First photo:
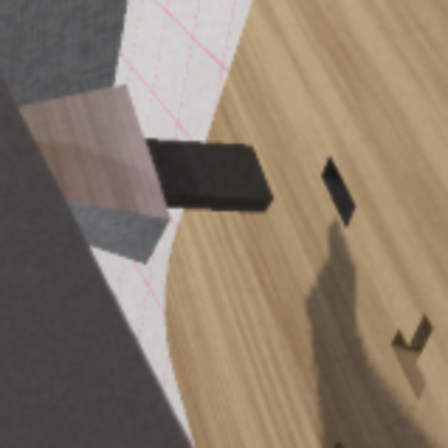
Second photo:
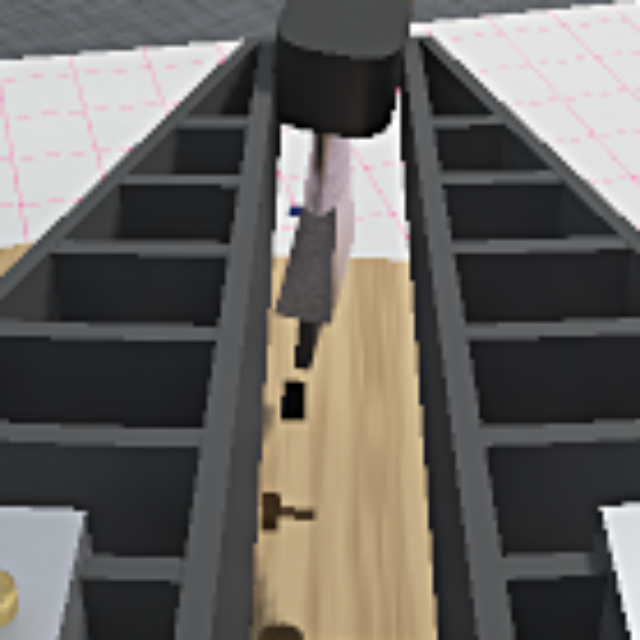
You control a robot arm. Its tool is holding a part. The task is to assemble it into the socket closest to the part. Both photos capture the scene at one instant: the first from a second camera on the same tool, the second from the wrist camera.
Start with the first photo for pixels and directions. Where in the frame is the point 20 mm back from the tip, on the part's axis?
(66, 167)
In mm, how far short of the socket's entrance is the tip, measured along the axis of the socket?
8.8 mm
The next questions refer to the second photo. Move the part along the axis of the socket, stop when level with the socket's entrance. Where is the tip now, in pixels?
(304, 404)
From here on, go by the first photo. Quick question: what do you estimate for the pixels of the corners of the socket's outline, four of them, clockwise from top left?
(329, 153), (356, 205), (346, 229), (320, 176)
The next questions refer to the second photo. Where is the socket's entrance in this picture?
(293, 400)
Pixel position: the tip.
(307, 351)
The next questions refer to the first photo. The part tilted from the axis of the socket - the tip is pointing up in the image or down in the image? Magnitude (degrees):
up, 1°
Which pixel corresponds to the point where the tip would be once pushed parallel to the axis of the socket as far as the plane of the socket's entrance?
(344, 184)
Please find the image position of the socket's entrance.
(338, 190)
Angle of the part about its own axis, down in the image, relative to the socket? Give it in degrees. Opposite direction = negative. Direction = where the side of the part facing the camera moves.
9
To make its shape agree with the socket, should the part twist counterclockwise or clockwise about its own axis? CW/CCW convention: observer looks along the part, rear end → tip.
counterclockwise
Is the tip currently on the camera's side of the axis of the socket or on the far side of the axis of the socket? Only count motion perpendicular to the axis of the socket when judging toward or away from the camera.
camera's side
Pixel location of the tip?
(259, 178)
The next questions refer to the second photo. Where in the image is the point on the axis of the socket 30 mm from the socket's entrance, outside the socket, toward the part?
(300, 205)
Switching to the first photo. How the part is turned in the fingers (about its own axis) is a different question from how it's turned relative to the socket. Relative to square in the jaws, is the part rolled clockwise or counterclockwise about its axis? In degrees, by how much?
clockwise, 10°
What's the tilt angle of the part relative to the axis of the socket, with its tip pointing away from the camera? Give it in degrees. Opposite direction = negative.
6
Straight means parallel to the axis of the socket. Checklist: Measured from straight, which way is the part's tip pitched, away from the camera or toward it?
The tip is pitched 6° away from the camera.
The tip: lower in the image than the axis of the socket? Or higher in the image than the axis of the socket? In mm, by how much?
higher, 0.6 mm
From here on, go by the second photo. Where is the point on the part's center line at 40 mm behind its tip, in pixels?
(338, 83)
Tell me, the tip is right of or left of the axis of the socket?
right
